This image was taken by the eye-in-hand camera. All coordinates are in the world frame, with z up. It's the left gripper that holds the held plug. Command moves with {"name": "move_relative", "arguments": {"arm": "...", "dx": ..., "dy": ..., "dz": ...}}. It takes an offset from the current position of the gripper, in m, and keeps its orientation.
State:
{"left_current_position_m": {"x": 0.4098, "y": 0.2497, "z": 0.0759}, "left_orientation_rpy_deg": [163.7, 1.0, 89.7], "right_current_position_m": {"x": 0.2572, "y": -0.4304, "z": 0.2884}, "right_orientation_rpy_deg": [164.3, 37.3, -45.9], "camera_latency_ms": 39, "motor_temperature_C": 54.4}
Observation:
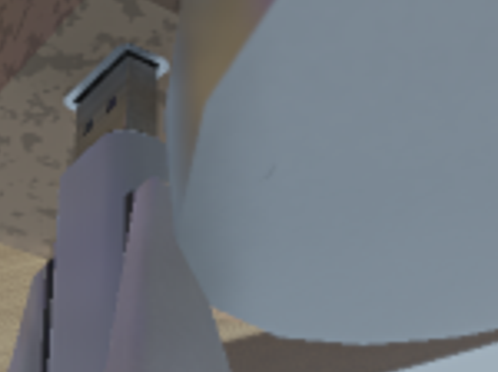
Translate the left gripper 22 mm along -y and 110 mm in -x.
{"name": "move_relative", "arguments": {"arm": "left", "dx": -0.1100, "dy": -0.0220, "dz": 0.0000}}
